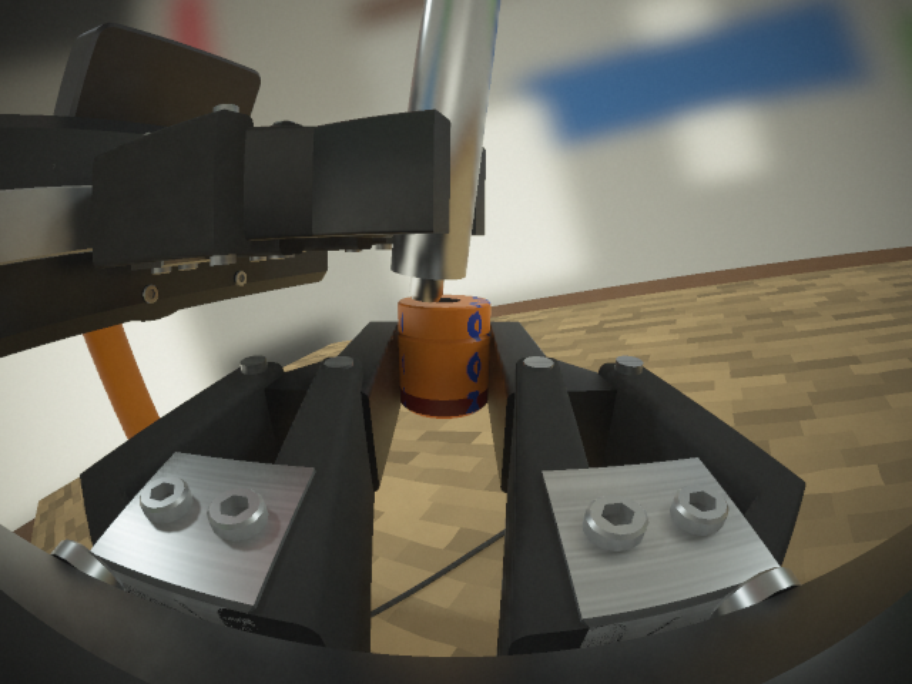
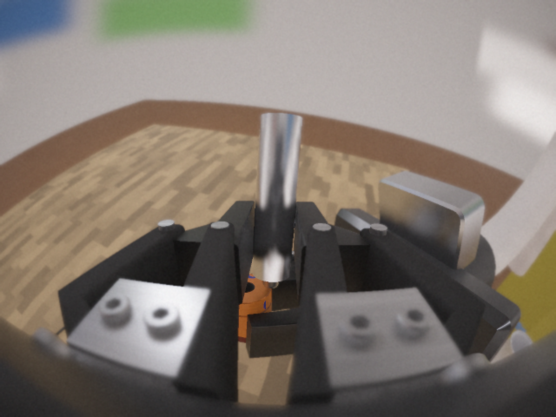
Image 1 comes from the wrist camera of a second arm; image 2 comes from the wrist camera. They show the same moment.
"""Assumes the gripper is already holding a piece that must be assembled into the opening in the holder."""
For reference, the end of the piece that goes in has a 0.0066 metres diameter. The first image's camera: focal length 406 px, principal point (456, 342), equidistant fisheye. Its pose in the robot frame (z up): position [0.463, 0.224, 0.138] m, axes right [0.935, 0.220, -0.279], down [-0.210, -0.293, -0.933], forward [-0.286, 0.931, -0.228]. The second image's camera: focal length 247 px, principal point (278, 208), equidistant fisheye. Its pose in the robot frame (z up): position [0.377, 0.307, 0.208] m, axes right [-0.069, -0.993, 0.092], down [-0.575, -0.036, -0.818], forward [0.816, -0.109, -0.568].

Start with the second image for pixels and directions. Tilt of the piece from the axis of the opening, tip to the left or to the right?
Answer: Left
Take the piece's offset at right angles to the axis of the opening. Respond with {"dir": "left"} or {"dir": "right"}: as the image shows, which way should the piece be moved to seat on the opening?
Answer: {"dir": "left"}
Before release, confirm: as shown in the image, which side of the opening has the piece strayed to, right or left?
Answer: Right
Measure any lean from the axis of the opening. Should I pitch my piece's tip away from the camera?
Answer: Yes.
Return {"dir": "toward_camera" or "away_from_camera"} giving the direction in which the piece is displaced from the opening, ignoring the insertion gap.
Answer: {"dir": "toward_camera"}
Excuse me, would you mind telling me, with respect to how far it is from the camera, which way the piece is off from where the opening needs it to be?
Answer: Too near the camera
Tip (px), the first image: (425, 298)
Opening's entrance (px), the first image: (444, 300)
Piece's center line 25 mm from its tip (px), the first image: (439, 170)
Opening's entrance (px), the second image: (245, 287)
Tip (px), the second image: (270, 285)
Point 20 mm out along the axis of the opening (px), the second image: (243, 242)
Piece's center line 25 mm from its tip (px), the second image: (274, 224)
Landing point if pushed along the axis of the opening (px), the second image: (270, 288)
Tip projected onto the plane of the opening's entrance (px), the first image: (425, 306)
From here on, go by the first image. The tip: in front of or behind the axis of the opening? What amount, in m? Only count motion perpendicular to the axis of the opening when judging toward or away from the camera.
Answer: 0.0090 m in front
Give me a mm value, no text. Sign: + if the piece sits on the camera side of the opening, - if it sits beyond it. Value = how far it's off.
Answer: 9.0
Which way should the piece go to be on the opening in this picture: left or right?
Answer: right
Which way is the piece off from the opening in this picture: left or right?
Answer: left
